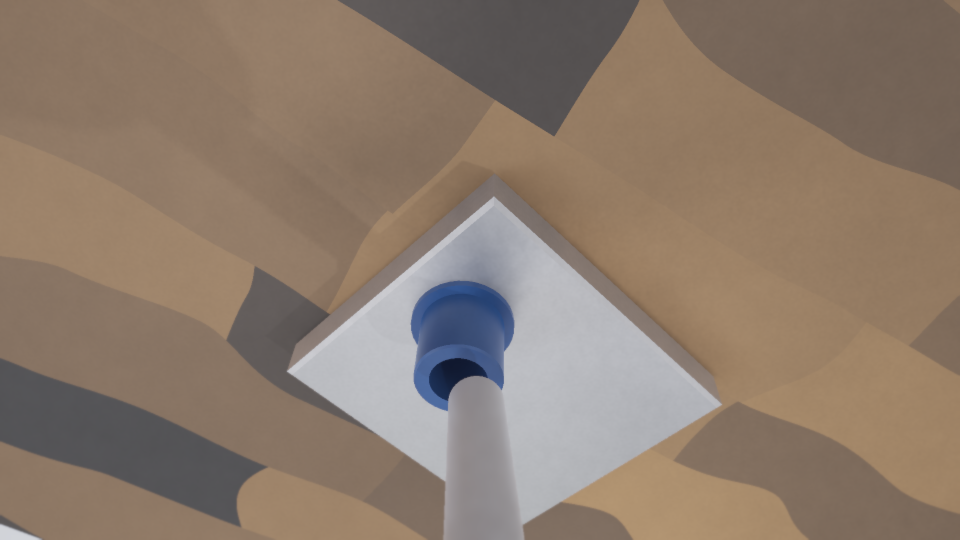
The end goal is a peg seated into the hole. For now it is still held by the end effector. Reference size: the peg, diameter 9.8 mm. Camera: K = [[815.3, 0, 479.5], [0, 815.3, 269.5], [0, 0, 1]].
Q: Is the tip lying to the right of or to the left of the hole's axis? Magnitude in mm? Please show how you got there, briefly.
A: Tip at (476, 402), hole at (458, 380)
Gap along the axis ≈ 8.6 mm
Pushed straight in, it lands at (477, 369)
Its miss has a component of 18.6 px to the right
Scale that way ≈ 5.43 px/mm
Offset = 18.6 / 5.43 = 3.4 mm
Final answer: 3.4 mm right
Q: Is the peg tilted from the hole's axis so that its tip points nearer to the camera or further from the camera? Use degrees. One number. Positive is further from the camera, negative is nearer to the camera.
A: +22
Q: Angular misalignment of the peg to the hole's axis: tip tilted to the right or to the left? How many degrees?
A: 2 degrees left
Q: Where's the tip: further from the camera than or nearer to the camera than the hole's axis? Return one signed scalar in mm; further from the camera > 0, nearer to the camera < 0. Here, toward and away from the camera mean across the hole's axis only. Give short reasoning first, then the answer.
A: Tip at (476, 402), hole at (458, 380)
Gap along the axis ≈ 8.6 mm
Pushed straight in, it lands at (477, 369)
Its miss has a component of 12.2 px nearer to the camera
Scale that way ≈ 4.09 px/mm
Offset = 12.2 / 4.09 = 3.0 mm
Final answer: -3.0
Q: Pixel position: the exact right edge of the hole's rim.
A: (488, 382)
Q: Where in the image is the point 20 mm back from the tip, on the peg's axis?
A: (479, 453)
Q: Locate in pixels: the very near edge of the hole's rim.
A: (459, 358)
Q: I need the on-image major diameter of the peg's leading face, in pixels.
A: 56
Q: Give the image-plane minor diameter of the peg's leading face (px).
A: 52
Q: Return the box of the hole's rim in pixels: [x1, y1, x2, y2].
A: [428, 358, 488, 402]
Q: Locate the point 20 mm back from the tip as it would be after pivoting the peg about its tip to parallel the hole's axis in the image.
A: (472, 492)
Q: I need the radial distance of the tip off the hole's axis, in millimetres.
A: 4.5
